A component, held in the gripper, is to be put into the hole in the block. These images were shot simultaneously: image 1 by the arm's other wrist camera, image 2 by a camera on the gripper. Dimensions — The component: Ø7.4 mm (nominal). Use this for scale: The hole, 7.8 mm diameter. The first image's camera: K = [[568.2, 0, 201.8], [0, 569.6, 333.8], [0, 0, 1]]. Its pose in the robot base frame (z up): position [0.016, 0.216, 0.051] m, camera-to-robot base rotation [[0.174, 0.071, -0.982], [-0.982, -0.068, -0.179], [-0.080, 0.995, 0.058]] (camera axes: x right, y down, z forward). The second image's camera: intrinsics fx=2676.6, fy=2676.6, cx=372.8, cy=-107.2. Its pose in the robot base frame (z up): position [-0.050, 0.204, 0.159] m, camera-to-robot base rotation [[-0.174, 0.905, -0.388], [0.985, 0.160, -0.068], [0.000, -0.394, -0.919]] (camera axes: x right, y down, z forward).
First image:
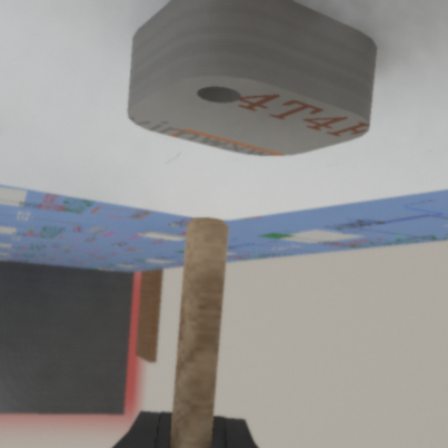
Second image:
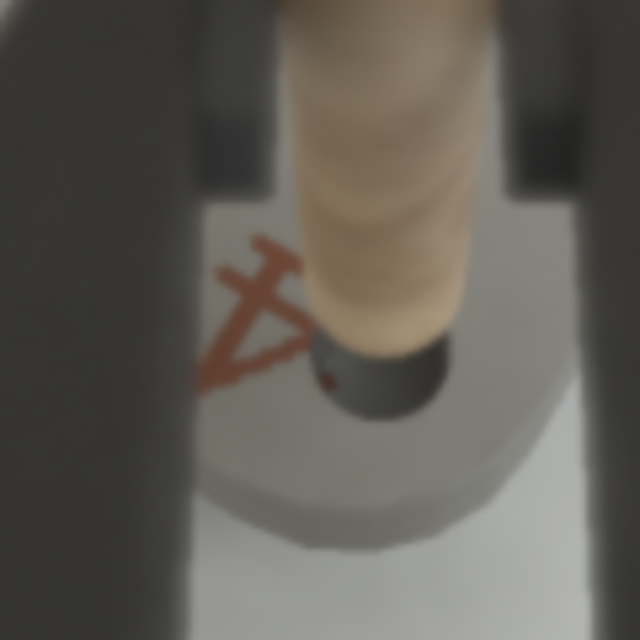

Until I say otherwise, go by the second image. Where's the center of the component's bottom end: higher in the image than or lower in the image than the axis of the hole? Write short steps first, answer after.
Leading end at (384, 283), hole at (380, 351)
Gap along the axis ≈ 21.9 mm
Pushed straight in, it lands at (382, 388)
Its miss has a component of 37.3 px toward the bottom of the picture
Scale that way ≈ 18.15 px/mm
Offset = 37.3 / 18.15 = 2.1 mm
So: Lower
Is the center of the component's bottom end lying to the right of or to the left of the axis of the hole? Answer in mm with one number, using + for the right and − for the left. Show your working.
Leading end at (384, 283), hole at (380, 351)
Gap along the axis ≈ 21.9 mm
Pushed straight in, it lands at (382, 388)
Its miss has a component of 1.7 px to the right
Scale that way ≈ 18.34 px/mm
Offset = 1.7 / 18.34 = 0.1 mm
So: 0.1
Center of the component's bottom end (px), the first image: (208, 219)
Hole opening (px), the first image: (218, 95)
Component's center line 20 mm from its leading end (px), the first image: (199, 334)
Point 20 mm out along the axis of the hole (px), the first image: (209, 210)
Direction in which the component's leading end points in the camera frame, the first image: [0.08, -1.00, -0.06]
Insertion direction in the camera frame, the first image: [0.08, -1.00, -0.06]
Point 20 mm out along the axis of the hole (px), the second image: (381, 252)
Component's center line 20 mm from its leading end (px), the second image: (386, 154)
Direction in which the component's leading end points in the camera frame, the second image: [0.00, 0.39, 0.92]
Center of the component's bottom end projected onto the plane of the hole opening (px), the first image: (218, 90)
